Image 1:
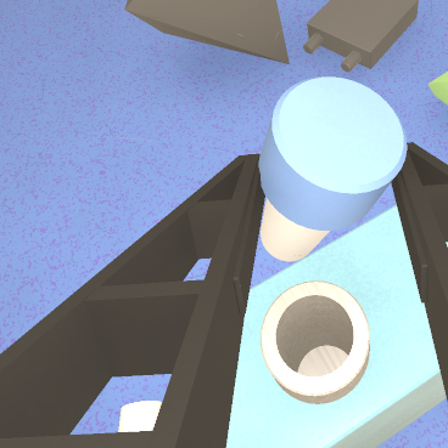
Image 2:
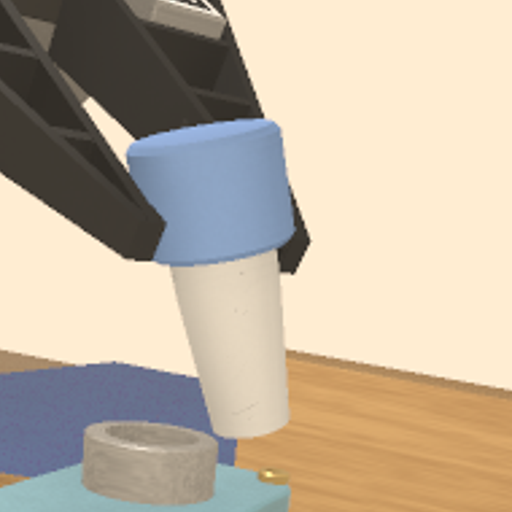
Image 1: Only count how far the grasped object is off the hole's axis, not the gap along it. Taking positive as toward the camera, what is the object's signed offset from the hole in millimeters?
-21.8 mm

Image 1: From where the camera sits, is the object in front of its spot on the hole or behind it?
behind

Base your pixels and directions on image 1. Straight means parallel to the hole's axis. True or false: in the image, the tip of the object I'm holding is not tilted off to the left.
False

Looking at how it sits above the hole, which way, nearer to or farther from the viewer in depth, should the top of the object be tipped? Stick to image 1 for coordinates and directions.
Away from the viewer

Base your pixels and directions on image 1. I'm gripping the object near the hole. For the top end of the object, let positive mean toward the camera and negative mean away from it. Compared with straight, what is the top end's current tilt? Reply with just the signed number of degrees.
7

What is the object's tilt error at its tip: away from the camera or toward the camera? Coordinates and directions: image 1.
The tip is off by 7° away from the camera.
